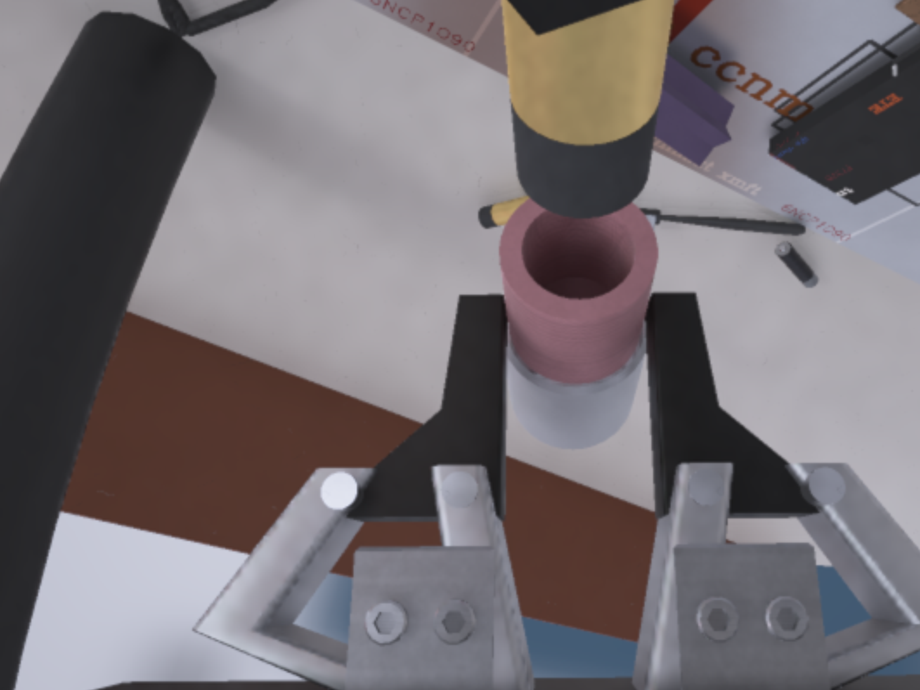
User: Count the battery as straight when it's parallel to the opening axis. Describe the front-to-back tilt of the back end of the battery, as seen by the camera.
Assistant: Leaning away from the camera

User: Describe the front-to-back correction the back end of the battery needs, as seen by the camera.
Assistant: Leaning toward the camera

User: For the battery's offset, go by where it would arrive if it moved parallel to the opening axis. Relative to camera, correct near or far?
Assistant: Far
